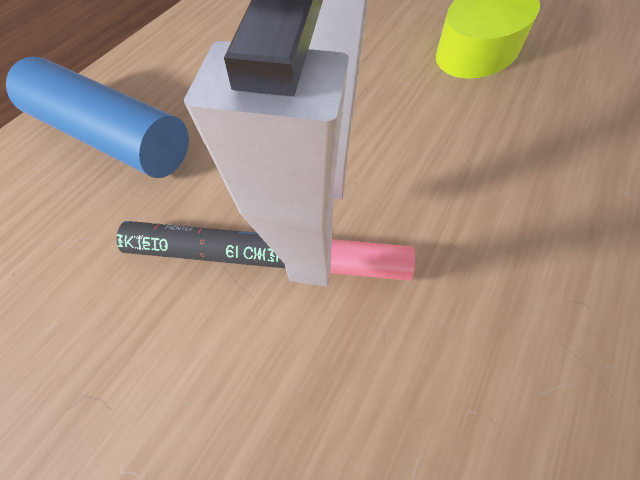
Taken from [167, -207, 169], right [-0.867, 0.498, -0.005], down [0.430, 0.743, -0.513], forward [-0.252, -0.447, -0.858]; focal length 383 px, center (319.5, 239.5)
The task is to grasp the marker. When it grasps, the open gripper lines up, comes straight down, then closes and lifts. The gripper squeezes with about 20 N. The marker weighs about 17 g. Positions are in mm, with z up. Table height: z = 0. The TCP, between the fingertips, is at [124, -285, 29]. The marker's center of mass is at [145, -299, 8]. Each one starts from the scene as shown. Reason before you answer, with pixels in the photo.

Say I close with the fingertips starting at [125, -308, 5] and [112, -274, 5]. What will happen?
Open fingertips: [294, 223] and [351, 261]
Their height above the table: 5 mm
Way in: a finger hits the marker at [354, 250].
Answer: A finger hits the marker on the way in.

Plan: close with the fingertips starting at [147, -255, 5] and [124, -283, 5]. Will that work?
Open fingertips: [307, 331] and [320, 259]
Their height above the table: 5 mm
Way in: a finger hits the marker at [338, 248].
Answer: No.

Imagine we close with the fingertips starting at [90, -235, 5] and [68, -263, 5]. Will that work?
Open fingertips: [439, 308] and [438, 240]
Their height above the table: 5 mm
Way in: clear.
Between the pads: nothing. They close 5 mm to the side of it.
Answer: No.
